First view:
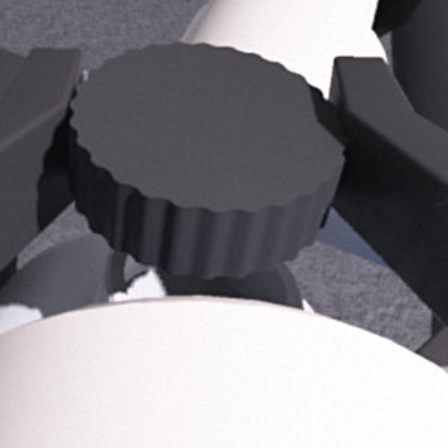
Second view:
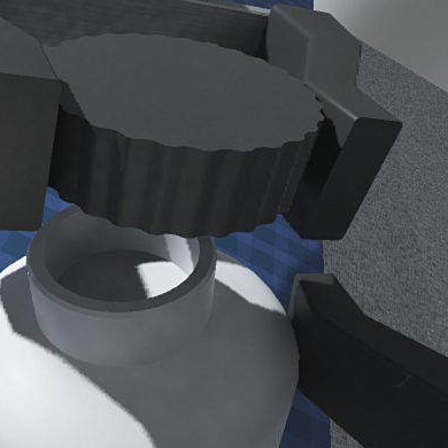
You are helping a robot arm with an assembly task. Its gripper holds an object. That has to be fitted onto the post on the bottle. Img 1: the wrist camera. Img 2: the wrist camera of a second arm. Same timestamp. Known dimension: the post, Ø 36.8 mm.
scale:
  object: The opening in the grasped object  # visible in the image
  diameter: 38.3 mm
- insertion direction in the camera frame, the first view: [-0.26, 0.81, 0.53]
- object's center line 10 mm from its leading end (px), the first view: (207, 129)
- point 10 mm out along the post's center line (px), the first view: (223, 244)
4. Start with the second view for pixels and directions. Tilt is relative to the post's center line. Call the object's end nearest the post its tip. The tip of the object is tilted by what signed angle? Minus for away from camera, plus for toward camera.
+3°
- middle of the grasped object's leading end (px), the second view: (164, 160)
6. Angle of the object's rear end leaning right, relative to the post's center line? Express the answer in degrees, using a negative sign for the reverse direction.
8
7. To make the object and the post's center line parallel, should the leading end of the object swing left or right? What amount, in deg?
right, 8°
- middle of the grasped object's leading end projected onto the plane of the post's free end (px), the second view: (162, 253)
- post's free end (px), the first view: (207, 282)
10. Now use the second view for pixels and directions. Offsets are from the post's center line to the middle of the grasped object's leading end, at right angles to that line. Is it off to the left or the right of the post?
right
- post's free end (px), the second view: (121, 247)
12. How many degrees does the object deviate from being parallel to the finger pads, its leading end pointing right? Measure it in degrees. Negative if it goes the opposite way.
6
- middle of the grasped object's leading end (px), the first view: (199, 177)
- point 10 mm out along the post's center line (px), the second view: (119, 203)
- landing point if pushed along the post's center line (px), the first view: (170, 257)
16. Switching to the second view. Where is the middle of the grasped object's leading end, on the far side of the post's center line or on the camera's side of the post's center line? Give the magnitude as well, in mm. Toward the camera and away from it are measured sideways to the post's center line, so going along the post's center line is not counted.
camera's side, 2.0 mm
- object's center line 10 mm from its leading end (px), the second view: (175, 101)
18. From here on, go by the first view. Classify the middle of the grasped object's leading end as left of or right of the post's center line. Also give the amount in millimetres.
left, 7.8 mm
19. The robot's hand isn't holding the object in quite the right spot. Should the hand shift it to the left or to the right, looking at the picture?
It should shift it to the right.
